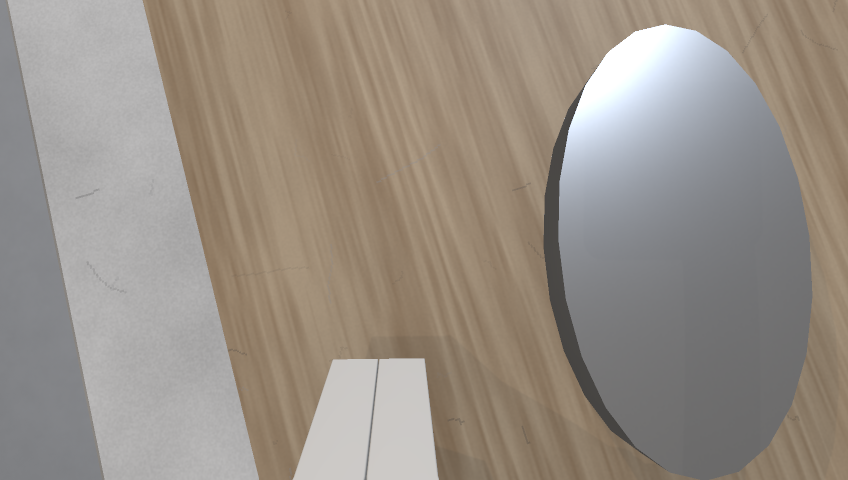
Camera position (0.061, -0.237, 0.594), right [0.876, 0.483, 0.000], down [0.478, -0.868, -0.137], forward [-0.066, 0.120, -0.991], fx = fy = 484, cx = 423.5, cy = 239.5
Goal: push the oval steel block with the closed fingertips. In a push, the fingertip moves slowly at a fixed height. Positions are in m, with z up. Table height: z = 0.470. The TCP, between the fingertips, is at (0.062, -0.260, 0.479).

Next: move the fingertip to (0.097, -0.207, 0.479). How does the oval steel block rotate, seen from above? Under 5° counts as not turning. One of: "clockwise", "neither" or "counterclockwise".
neither
